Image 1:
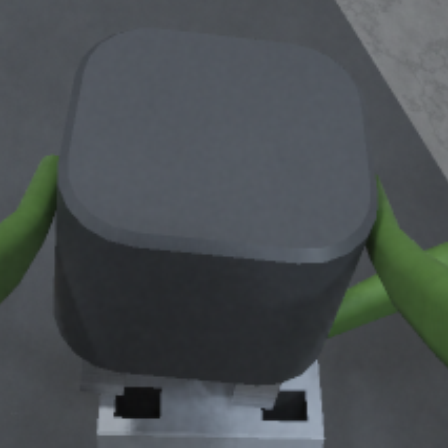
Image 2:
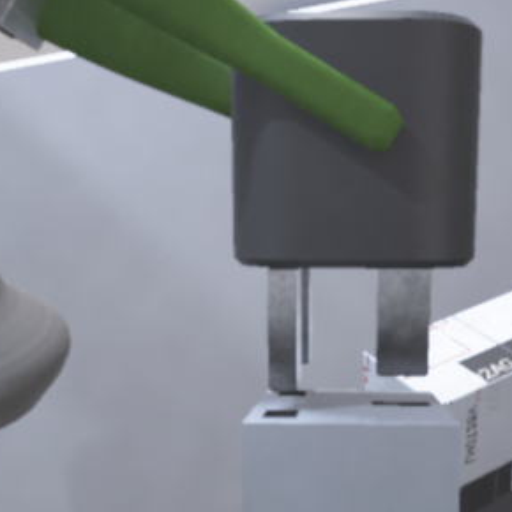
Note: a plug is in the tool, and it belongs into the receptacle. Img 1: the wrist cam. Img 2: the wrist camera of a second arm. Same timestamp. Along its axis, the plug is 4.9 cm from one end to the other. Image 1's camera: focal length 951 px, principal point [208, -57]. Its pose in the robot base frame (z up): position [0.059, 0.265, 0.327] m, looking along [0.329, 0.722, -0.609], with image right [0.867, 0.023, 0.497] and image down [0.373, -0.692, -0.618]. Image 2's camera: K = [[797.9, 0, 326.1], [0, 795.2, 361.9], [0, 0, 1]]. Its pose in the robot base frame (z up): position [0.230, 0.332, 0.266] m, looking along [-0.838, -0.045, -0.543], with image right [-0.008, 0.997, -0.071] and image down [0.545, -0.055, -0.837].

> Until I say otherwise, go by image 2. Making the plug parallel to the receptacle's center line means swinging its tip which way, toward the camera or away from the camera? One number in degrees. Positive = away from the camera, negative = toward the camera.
-5

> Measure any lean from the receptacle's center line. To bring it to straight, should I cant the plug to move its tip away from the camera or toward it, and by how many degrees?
Tip toward the camera, 5°

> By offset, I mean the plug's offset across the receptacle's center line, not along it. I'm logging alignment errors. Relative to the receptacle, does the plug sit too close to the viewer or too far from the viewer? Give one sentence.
It sits too far from the viewer.

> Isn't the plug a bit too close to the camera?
No

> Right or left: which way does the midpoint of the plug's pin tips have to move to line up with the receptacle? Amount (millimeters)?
Left, 0.4 mm
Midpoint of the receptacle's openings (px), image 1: [211, 343]
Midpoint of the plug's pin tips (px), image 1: [180, 327]
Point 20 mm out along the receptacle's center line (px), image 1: [215, 274]
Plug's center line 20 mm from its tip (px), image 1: [195, 257]
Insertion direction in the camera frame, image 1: [-0.03, 0.77, 0.64]
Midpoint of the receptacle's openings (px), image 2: [350, 403]
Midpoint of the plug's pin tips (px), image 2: [353, 374]
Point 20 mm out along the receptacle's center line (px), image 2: [351, 269]
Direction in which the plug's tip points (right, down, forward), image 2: [0.00, 0.98, 0.18]
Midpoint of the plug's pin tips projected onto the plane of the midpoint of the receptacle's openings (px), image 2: [353, 399]
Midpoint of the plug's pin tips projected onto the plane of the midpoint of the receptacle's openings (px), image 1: [180, 339]
